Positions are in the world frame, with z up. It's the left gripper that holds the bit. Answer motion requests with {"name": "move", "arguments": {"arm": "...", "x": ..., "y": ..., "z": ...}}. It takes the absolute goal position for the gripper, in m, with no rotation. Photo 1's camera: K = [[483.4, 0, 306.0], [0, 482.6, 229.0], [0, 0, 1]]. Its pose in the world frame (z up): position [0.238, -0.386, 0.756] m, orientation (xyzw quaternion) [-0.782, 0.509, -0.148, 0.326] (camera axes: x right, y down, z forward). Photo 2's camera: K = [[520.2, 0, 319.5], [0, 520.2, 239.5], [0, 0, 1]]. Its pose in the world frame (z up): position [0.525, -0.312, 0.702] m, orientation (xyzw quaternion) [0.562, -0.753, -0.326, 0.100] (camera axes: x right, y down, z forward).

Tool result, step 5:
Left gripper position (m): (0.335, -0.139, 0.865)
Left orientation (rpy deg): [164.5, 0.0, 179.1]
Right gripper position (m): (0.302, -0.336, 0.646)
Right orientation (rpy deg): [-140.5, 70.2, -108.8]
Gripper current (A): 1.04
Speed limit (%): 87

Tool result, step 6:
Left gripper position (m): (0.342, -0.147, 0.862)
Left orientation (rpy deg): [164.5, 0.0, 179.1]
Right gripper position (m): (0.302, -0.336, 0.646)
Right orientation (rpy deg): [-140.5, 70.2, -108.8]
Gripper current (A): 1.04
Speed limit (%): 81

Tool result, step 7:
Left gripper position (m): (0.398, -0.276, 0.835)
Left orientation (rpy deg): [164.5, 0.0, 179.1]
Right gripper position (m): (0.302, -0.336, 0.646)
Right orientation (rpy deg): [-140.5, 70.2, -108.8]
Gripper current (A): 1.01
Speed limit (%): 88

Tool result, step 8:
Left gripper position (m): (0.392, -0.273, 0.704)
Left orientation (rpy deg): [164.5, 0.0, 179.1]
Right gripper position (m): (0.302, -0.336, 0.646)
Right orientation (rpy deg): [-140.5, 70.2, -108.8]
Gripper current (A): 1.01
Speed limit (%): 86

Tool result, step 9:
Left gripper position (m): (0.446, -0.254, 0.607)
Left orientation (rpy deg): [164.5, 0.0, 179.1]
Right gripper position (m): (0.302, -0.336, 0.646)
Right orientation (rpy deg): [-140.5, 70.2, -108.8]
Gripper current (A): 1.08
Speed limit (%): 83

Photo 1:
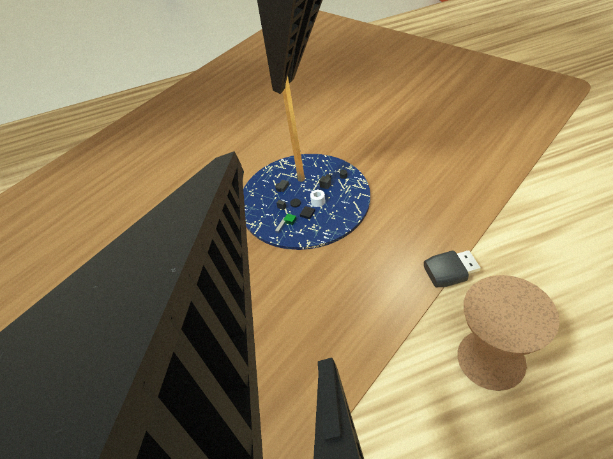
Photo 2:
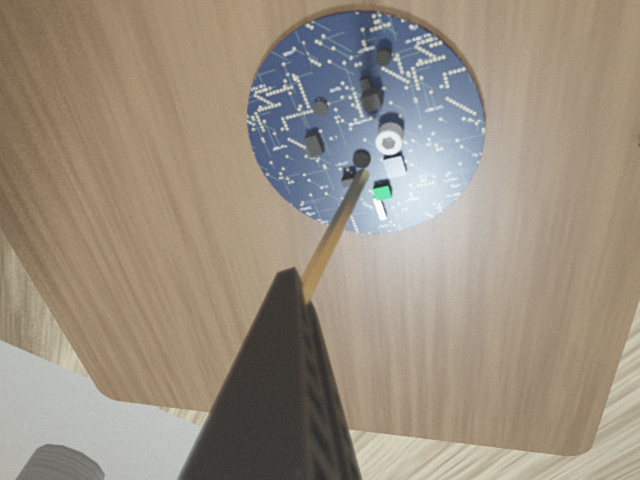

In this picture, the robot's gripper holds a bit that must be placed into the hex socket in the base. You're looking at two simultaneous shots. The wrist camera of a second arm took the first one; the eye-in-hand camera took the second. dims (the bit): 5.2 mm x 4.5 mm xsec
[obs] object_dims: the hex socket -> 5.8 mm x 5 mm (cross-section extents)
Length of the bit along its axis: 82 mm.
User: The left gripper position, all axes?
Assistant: (0.446, -0.254, 0.607)
